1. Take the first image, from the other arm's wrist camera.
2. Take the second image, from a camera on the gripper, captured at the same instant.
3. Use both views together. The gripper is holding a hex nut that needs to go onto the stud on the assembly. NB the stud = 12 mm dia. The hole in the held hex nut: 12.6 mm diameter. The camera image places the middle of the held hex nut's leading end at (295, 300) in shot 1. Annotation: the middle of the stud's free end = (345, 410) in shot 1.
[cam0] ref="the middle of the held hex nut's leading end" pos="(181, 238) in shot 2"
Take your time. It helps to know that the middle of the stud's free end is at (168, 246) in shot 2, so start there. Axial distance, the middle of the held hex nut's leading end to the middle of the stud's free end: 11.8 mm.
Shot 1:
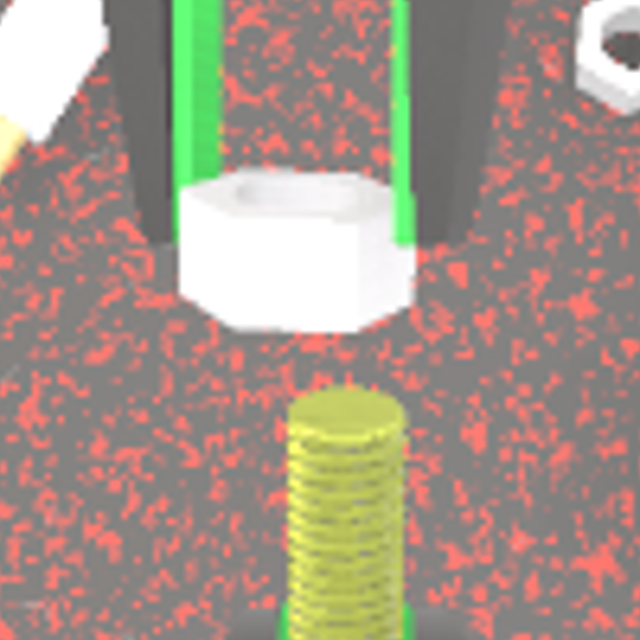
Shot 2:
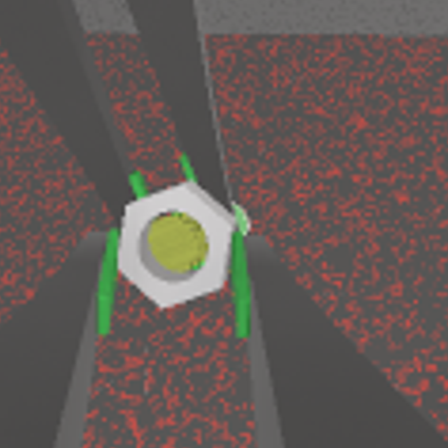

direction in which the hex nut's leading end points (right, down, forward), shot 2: [0.12, 0.05, 0.99]
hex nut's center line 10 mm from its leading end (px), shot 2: (173, 246)
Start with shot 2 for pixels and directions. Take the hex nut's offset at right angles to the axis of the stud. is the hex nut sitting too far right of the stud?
yes
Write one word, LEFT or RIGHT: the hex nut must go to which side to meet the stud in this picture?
LEFT
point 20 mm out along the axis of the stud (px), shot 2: (152, 253)
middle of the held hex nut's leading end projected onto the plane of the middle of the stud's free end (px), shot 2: (189, 235)
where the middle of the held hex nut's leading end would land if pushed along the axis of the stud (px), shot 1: (296, 413)
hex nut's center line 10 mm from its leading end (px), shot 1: (299, 196)
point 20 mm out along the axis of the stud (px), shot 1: (345, 216)
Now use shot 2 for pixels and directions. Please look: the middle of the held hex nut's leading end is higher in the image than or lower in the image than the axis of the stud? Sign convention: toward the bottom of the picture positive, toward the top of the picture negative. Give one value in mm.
-2.2
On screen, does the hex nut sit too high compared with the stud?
Yes
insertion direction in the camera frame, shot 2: [0.11, 0.15, 0.98]
